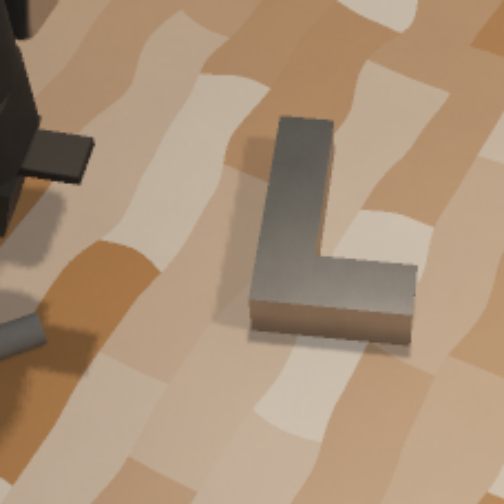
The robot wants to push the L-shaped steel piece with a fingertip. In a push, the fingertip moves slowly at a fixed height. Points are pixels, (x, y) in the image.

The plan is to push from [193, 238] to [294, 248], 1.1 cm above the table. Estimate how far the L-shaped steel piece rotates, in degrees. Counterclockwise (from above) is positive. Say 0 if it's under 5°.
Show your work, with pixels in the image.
In the image, it goes mostly right.
The center of mass is at [314, 246]. Projected to the push's height, it's at [314, 251].
The push's line passes through the center of mass.
Pushing right, through the center of mass, slides it with almost no turn.
Answer: 0
